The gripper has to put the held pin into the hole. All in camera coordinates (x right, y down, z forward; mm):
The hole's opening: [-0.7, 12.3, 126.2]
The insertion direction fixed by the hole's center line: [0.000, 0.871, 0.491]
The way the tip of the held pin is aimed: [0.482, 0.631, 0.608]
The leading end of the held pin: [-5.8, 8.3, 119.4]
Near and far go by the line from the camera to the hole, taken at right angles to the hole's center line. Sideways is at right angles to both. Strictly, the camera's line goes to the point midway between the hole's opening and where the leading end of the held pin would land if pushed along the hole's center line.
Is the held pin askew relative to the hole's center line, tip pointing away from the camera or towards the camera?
Away
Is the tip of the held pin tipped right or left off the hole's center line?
Right
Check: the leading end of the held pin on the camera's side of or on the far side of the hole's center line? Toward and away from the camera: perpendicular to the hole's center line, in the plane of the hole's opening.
Camera's side
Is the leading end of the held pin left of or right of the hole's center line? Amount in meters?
0.0053 m left
